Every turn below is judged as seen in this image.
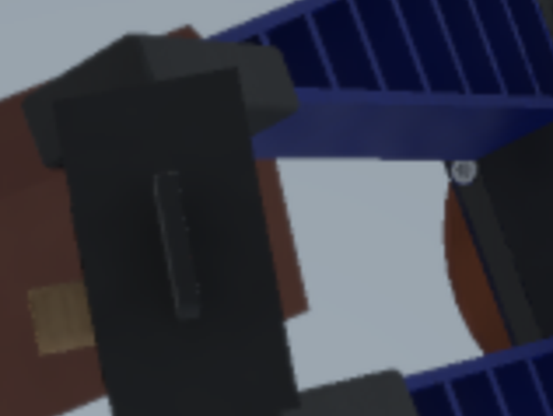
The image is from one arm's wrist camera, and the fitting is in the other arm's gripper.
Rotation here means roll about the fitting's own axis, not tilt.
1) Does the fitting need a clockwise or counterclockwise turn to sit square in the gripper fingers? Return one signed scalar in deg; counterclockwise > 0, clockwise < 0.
+10

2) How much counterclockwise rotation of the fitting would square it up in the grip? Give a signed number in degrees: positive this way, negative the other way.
+10
